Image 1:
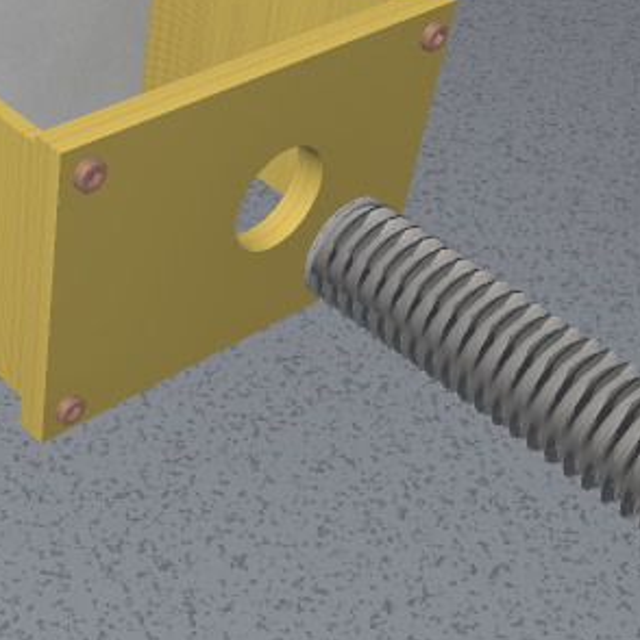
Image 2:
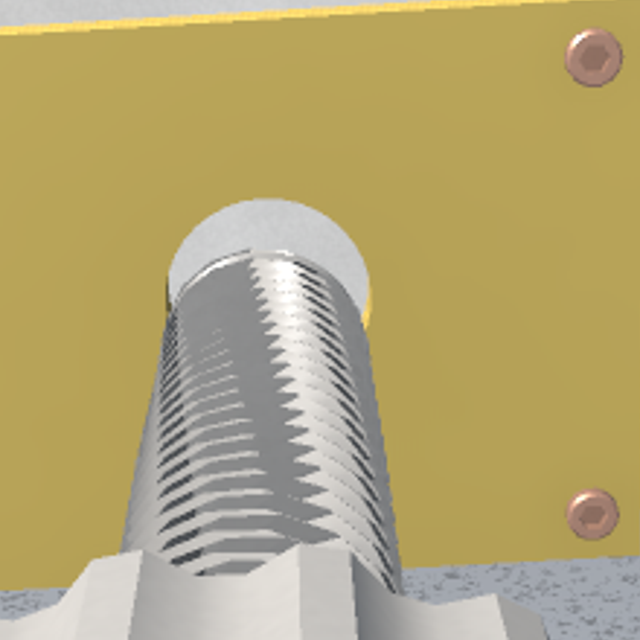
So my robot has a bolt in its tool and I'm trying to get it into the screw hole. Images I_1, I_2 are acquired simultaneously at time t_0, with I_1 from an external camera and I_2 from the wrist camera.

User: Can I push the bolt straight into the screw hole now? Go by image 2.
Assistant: Yes. It's lined up and straight, so guide it straight in.
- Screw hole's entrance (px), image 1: [279, 199]
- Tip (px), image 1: [341, 244]
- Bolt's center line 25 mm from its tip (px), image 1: [454, 321]
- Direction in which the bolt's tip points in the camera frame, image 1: [-0.64, -0.55, 0.54]
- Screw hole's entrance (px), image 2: [268, 300]
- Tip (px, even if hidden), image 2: [264, 346]
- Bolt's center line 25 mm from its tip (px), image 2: [262, 434]
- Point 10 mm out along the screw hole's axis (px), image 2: [267, 328]
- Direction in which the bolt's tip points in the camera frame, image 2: [-0.01, -0.38, 0.92]
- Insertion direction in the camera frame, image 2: [-0.01, -0.38, 0.92]
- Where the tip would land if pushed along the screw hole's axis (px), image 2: [265, 301]
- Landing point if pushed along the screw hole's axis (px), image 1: [278, 200]
